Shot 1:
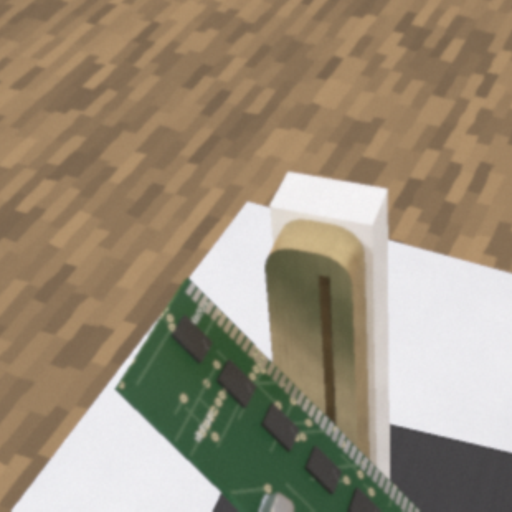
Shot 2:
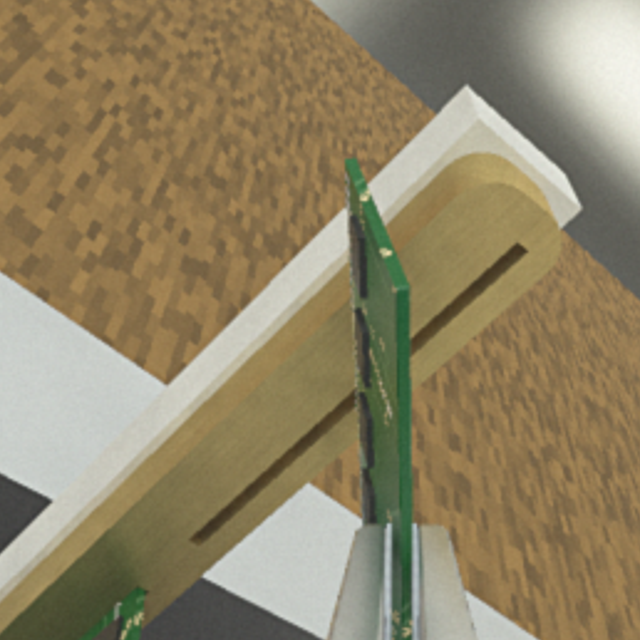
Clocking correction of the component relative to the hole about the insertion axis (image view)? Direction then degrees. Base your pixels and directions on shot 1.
CW 43.9 deg
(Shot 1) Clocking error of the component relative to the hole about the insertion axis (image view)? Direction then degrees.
CCW 43.9 deg
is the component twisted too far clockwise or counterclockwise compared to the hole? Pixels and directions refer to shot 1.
counterclockwise
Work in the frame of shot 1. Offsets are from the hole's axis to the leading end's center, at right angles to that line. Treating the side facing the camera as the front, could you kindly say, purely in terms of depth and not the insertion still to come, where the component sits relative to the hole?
In front of it
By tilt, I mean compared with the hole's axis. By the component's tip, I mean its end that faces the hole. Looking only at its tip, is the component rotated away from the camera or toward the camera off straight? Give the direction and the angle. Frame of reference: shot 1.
Away from the camera, 6.6°
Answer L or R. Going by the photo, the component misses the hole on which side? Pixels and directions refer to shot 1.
L
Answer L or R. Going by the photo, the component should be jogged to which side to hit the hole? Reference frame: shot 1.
R
